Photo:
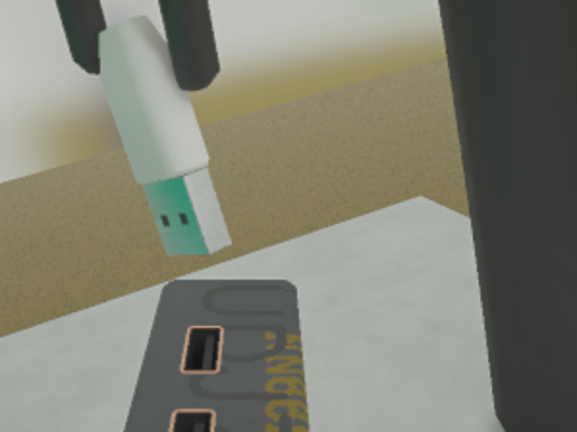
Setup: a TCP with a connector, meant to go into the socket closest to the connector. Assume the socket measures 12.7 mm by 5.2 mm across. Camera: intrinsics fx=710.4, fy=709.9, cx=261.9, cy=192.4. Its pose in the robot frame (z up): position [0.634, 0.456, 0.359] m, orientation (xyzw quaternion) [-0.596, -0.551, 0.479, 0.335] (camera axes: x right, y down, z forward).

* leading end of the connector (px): (198, 250)
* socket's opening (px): (202, 348)
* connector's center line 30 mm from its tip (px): (132, 55)
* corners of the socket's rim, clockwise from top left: (190, 327), (220, 327), (216, 371), (183, 371)
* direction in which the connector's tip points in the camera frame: [0.30, 0.94, 0.14]
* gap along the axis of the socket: 19.7 mm
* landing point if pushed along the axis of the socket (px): (202, 362)
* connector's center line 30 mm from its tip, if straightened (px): (191, 47)
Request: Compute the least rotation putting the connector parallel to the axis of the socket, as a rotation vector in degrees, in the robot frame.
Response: [-19, 11, -2]
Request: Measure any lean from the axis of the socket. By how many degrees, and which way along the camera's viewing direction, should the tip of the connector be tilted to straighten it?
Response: 14° away from the camera
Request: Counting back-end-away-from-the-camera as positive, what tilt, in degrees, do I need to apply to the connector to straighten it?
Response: -14 degrees
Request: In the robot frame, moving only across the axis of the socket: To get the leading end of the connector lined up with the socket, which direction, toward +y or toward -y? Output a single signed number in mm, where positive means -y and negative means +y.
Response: 0.5
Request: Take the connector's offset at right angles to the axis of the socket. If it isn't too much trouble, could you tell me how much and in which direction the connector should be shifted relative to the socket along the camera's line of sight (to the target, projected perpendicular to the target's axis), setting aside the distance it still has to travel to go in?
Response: 3.9 mm away from the camera
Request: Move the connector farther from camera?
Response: Yes
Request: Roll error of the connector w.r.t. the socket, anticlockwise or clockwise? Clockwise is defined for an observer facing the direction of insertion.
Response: anticlockwise
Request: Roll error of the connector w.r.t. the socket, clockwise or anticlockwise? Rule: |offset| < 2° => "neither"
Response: anticlockwise
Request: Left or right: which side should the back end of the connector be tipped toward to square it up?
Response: Right
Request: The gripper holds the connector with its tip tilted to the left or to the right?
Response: The tip is tilted to the right.
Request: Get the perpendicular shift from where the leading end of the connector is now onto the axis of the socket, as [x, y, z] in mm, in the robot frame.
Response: [-3.9, -0.5, 0.2]
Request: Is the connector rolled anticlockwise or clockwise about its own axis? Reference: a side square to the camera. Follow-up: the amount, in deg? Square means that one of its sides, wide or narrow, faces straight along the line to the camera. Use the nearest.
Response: anticlockwise, 31°
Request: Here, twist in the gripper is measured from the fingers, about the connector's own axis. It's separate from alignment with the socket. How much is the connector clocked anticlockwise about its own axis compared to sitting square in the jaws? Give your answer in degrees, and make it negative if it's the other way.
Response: -12
